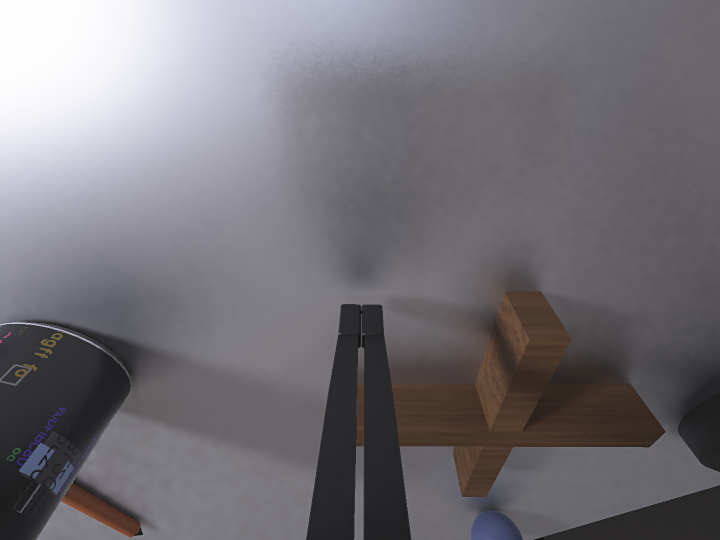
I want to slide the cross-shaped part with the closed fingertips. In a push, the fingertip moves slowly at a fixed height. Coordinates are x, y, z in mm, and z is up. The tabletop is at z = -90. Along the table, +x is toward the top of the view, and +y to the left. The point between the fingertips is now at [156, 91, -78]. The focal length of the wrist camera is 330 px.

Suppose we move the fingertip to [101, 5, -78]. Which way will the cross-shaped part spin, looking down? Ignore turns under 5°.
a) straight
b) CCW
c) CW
c
